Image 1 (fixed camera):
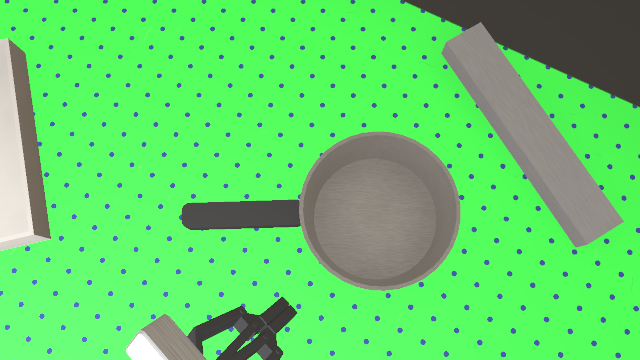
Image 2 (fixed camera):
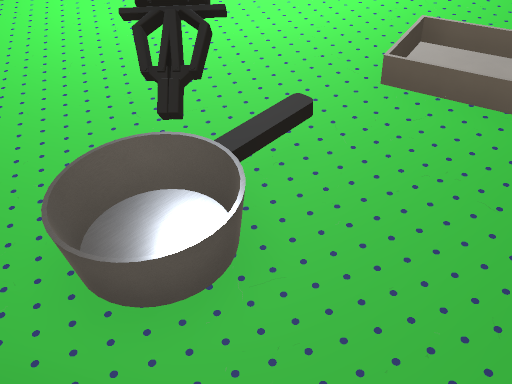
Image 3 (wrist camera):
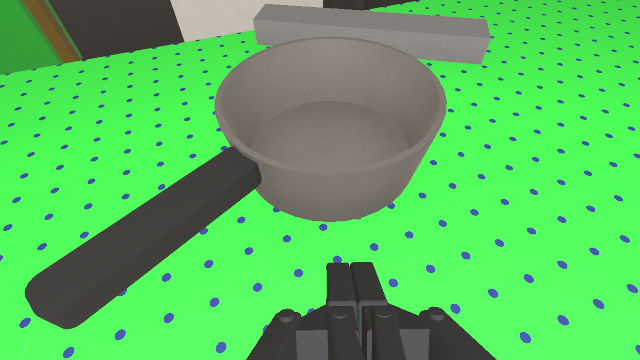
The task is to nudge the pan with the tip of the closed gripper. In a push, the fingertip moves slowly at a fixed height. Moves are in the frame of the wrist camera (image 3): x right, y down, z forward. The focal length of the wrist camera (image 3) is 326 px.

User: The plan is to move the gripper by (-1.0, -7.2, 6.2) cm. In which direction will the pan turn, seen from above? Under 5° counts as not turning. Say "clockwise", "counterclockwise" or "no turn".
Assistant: no turn

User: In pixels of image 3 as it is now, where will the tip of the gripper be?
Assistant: (323, 131)

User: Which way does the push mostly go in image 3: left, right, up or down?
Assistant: up
